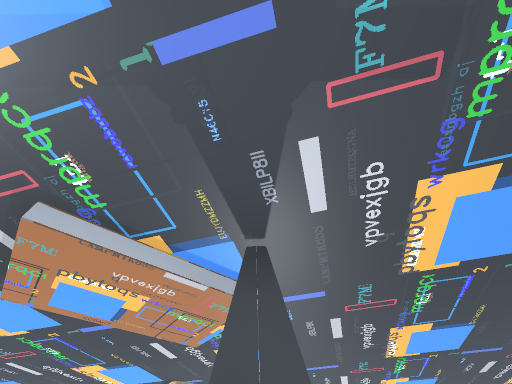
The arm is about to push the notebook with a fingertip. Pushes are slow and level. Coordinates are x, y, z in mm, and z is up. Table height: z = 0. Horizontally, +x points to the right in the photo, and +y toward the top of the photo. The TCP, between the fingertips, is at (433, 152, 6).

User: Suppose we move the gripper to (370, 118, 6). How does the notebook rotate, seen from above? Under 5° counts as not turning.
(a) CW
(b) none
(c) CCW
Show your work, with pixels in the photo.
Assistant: The push goes from (256, 249) to (158, 284).
In the photo, it goes mostly left.
The center of mass is at (139, 294).
The push's line passes through the center of mass.
Pushing left, through the center of mass, slides it with almost no turn.
Answer: b
